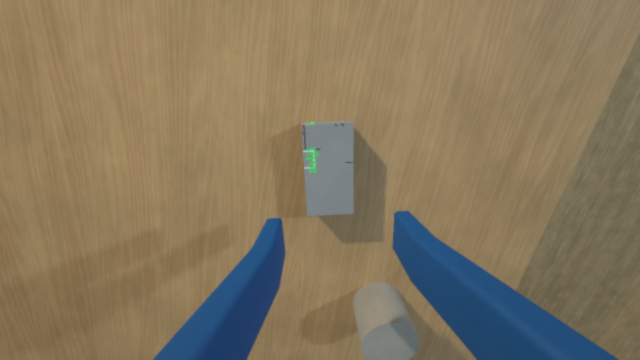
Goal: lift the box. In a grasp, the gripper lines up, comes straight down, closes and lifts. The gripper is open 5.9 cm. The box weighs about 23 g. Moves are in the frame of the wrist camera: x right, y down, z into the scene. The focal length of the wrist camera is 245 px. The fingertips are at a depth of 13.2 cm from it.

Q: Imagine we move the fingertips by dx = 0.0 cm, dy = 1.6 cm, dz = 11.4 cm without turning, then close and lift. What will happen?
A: The fingers miss it, and close on air.
